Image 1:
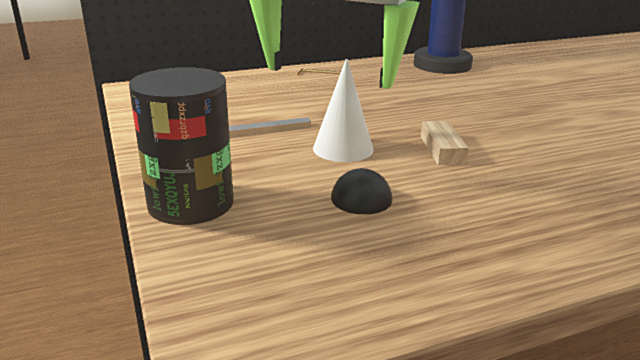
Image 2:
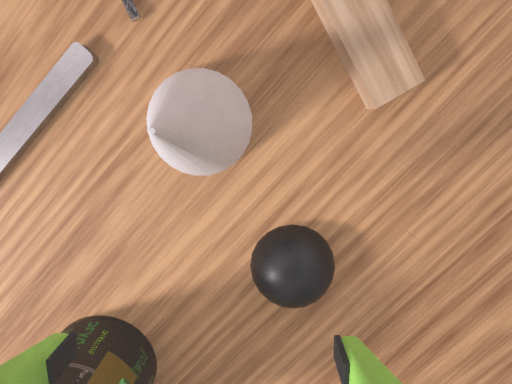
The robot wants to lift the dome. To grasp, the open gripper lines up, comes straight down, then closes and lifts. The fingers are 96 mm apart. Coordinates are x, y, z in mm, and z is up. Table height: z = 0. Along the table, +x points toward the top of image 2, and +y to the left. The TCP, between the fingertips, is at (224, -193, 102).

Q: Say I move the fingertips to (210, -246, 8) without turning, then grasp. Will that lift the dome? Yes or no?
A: Yes
